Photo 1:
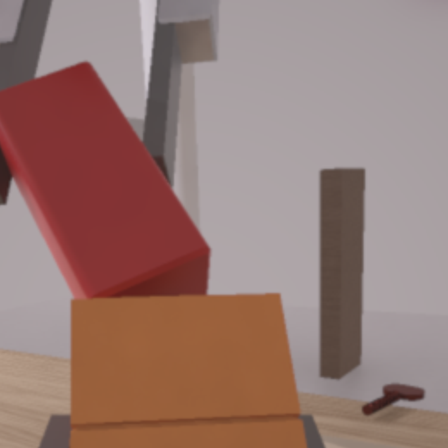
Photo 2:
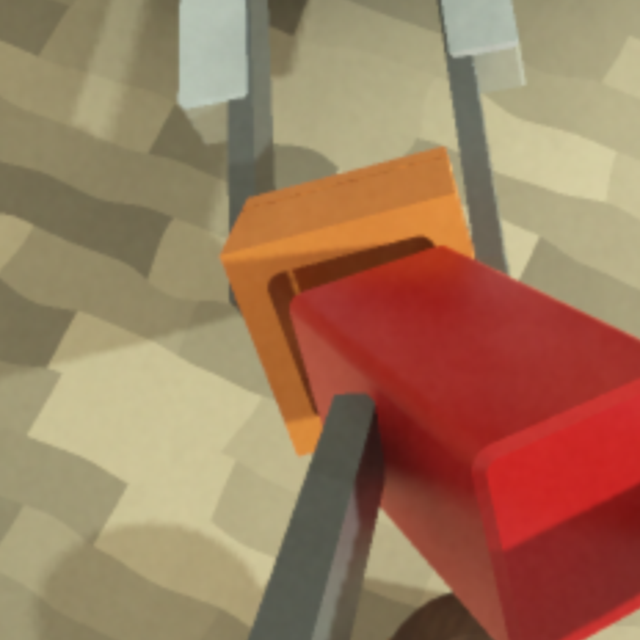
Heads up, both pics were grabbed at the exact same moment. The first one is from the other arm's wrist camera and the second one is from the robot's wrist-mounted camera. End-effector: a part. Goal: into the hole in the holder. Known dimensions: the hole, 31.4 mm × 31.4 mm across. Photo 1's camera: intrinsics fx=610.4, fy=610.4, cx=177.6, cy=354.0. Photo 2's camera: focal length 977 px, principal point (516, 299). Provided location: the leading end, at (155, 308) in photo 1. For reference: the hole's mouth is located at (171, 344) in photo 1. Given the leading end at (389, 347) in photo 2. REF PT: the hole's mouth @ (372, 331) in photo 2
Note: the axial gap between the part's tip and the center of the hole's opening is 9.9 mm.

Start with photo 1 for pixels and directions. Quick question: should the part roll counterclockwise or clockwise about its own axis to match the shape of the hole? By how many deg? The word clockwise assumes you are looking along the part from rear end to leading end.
4° counterclockwise

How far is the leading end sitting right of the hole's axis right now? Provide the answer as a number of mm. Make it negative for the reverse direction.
-3

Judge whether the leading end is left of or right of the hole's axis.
left

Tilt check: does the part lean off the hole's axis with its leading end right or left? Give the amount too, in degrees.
23° right

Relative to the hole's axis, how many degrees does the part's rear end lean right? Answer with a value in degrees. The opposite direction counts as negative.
-23

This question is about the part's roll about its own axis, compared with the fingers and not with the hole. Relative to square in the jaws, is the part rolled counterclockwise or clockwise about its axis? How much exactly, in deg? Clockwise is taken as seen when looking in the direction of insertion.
10° counterclockwise

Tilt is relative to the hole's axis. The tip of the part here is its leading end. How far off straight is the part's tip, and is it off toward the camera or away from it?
2°, away from the camera

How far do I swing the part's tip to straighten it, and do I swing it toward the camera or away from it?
2°, toward the camera
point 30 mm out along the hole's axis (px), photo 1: (163, 241)
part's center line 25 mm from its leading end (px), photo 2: (449, 394)
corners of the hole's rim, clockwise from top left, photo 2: (262, 277), (431, 231), (475, 381), (317, 423)
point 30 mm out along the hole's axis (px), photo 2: (368, 408)
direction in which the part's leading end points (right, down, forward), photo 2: [-0.49, -0.25, 0.84]
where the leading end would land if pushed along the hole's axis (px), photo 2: (389, 324)
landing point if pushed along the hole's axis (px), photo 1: (157, 344)

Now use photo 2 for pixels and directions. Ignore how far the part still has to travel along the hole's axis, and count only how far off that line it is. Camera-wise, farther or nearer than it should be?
Nearer
